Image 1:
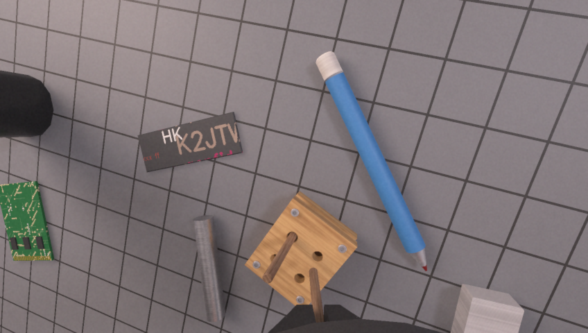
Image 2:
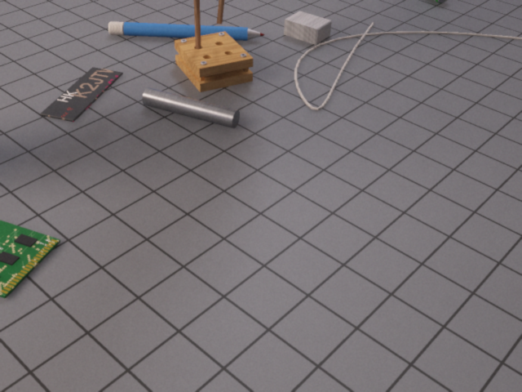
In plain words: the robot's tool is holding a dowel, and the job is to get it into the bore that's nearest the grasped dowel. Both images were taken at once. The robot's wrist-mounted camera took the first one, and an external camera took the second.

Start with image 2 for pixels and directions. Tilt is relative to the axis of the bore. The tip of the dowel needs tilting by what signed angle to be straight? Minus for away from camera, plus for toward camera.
-10°
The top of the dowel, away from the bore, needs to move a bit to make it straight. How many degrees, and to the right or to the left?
7° to the left
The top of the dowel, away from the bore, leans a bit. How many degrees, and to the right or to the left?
7° to the right
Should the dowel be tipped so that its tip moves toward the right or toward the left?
Its tip should move toward the right.
